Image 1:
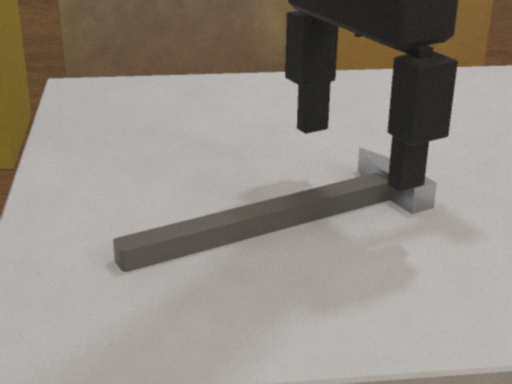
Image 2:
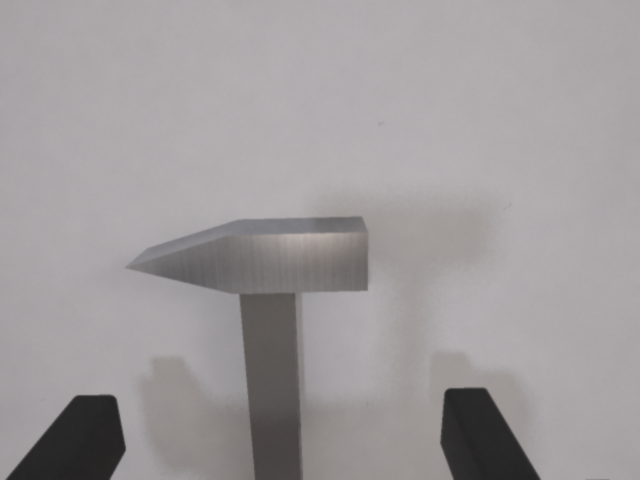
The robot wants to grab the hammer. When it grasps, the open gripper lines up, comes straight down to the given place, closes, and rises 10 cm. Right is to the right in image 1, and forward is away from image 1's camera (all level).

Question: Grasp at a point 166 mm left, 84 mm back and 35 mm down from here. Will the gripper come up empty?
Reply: Yes
